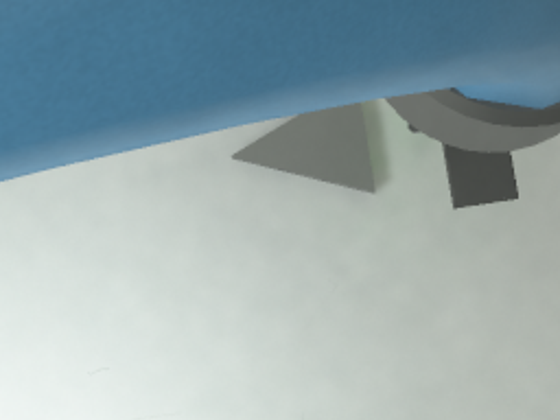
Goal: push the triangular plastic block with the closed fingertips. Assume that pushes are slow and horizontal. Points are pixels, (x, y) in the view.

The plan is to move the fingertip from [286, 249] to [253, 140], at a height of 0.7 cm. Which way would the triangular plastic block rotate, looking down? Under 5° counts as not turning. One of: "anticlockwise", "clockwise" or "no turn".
clockwise
